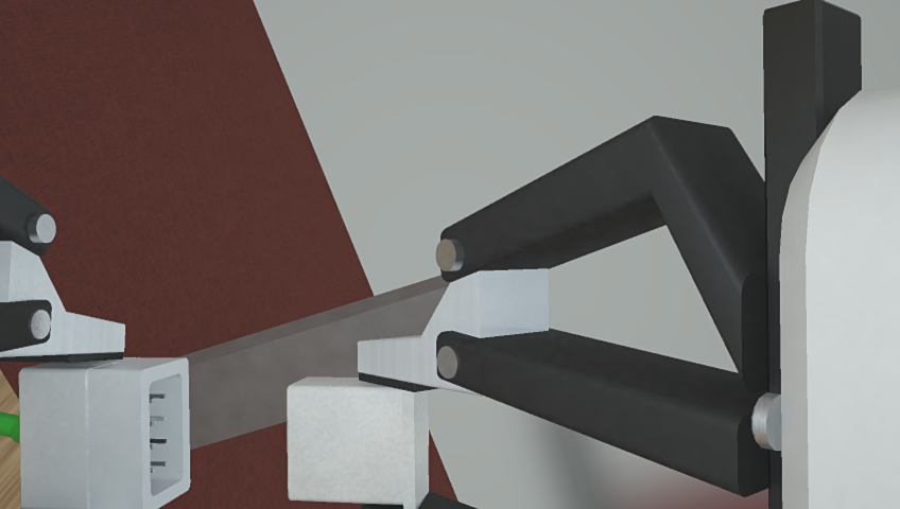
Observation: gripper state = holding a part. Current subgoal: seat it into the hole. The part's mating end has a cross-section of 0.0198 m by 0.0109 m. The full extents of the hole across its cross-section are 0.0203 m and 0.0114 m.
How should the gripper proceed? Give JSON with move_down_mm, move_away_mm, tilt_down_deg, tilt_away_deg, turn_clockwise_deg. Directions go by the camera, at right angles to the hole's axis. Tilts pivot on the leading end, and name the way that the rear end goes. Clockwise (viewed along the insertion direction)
{"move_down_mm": 0.0, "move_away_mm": 0.0, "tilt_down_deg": 0, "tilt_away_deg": 0, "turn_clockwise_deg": 0}
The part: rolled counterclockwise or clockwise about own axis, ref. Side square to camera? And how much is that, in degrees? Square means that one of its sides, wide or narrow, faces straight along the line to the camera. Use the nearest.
counterclockwise, 14 degrees
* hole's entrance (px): [166, 432]
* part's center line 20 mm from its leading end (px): [408, 439]
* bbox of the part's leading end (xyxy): [285, 375, 309, 502]
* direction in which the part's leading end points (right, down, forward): [-0.99, 0.01, 0.17]
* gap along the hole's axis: 25.1 mm
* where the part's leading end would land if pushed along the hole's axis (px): [166, 432]
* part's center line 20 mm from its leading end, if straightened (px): [408, 439]
